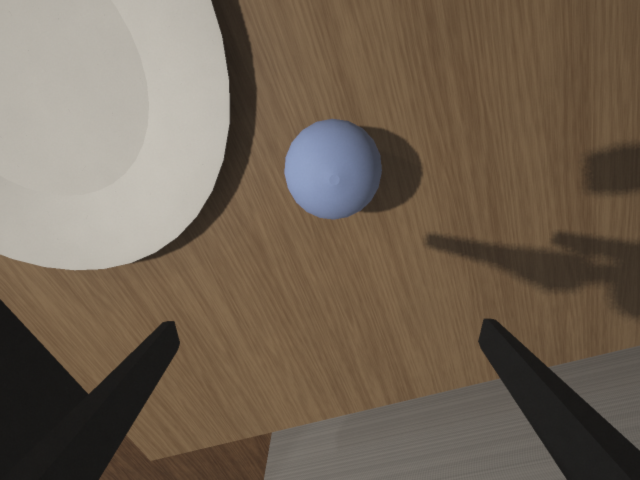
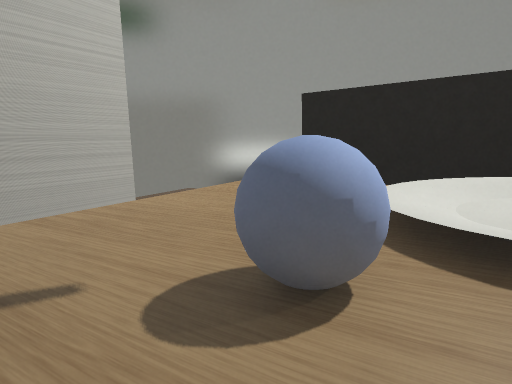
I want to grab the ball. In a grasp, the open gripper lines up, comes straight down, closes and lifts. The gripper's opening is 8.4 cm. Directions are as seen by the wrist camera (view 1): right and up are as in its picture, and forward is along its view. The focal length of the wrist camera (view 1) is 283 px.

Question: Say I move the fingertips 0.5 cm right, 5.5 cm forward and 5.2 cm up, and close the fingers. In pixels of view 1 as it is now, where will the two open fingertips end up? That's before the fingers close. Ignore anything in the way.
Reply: [246, 184] and [423, 181]

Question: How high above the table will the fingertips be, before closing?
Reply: 6.2 cm

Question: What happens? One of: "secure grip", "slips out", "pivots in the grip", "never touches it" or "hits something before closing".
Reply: never touches it

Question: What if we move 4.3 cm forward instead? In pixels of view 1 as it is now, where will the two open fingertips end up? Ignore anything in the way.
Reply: [227, 299] and [423, 298]

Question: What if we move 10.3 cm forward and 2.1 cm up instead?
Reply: [258, 247] and [388, 245]

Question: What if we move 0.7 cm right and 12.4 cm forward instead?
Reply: [273, 275] and [391, 274]

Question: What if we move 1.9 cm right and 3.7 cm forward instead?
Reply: [269, 302] and [476, 300]

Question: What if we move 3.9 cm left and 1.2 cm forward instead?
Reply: [77, 319] and [337, 317]

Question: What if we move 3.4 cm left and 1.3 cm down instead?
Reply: [56, 378] and [357, 377]
